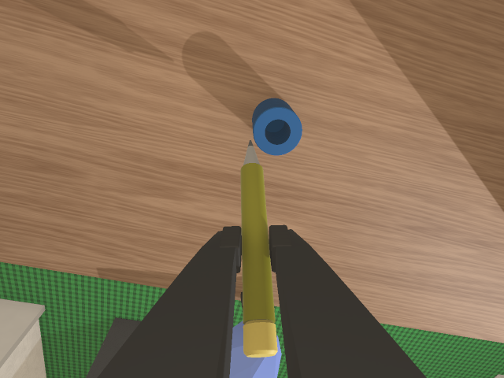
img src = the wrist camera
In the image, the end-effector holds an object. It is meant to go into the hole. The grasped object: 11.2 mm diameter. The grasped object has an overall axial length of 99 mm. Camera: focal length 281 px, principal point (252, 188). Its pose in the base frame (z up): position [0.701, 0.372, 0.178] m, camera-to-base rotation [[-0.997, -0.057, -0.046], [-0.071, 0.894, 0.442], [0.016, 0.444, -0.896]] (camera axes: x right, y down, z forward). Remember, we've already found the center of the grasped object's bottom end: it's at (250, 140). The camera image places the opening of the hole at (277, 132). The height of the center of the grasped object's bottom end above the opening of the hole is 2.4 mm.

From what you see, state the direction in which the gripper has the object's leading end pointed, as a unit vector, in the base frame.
[0.06, -0.45, -0.89]
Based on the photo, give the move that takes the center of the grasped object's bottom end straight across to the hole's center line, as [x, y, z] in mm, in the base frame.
[-14.3, -5.0, 0.0]
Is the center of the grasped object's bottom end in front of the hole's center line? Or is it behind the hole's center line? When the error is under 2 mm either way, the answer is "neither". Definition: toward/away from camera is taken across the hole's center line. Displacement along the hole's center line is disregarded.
neither
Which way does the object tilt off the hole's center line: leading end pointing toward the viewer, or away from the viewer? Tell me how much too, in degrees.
27° toward
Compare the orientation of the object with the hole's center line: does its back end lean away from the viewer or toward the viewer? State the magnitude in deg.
27° away
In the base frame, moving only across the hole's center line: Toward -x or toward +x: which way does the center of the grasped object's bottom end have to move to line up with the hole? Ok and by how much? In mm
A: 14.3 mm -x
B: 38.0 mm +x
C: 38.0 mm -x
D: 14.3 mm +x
A
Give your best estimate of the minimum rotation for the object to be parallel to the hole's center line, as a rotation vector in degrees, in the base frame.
[27, 3, 0]
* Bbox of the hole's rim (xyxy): [264, 119, 290, 144]
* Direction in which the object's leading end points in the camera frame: [-0.04, -0.80, 0.59]
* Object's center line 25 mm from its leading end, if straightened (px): (251, 156)
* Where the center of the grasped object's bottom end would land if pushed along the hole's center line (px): (250, 139)
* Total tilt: 27°
